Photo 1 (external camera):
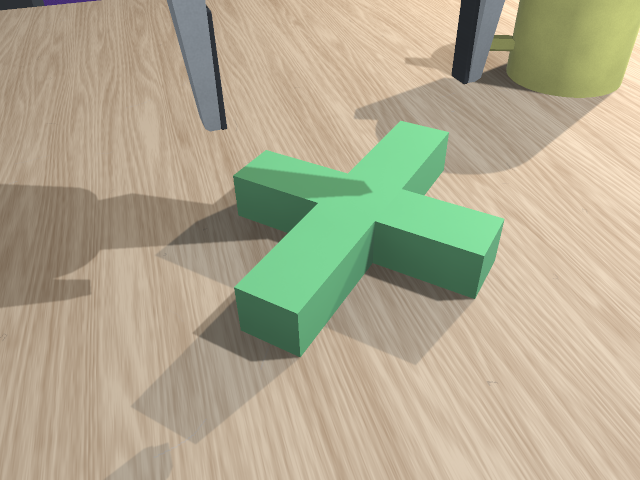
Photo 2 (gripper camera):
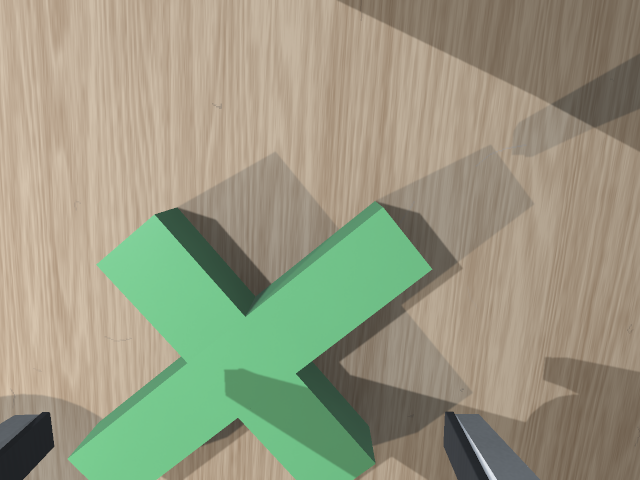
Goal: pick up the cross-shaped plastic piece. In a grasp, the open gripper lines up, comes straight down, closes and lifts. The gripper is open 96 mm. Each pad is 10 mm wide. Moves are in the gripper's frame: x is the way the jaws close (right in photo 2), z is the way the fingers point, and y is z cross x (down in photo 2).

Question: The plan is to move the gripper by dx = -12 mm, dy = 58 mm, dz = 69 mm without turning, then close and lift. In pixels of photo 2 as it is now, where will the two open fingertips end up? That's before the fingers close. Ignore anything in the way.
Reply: (139, 454) and (363, 454)

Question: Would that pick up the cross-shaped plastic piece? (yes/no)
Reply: no

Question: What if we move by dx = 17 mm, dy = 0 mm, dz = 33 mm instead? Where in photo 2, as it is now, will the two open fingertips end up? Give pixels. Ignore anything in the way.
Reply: (167, 366) and (467, 365)

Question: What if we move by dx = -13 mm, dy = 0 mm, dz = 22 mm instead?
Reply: (54, 383) and (377, 382)

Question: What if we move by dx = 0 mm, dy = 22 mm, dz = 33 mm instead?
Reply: (121, 428) and (413, 428)
